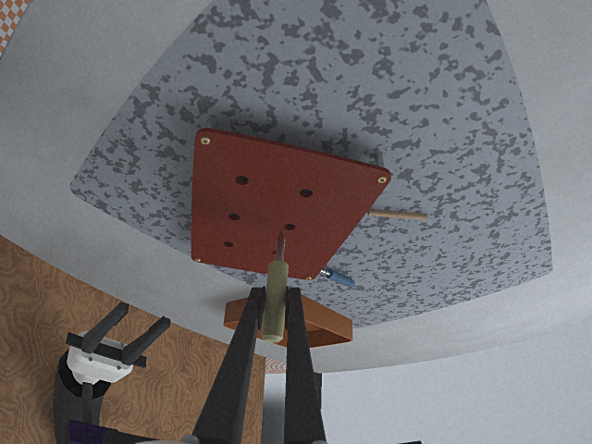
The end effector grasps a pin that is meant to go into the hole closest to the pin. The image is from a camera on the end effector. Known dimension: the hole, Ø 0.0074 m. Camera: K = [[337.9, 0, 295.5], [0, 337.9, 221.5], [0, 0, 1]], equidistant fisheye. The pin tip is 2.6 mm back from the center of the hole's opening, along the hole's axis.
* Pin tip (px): (282, 229)
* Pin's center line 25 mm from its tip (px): (278, 264)
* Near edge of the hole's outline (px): (289, 223)
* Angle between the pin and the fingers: 41 deg
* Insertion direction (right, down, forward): [0.04, -0.83, 0.56]
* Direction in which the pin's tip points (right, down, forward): [0.06, -0.83, 0.56]
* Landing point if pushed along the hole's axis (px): (282, 226)
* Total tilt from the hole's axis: 1 deg
